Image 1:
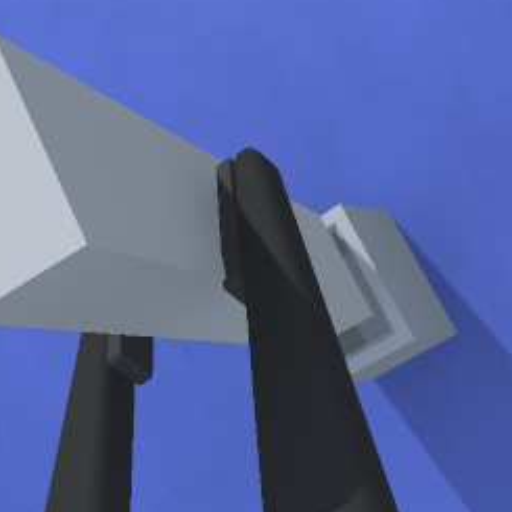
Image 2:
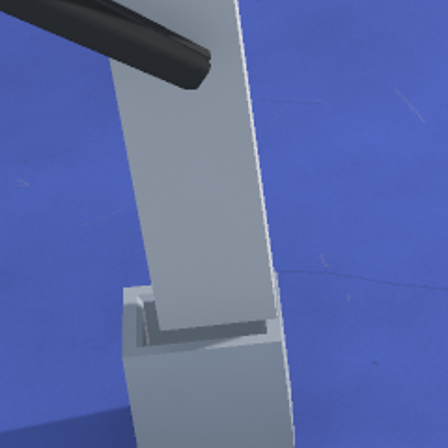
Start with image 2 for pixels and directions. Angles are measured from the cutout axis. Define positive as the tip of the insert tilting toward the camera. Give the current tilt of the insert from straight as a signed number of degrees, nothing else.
-9
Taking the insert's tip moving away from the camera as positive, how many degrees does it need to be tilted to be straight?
-9°
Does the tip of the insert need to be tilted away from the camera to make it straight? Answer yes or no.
no
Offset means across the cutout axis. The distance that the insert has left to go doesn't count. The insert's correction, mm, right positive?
-3 mm
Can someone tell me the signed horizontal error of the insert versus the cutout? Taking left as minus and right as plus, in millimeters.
+3 mm
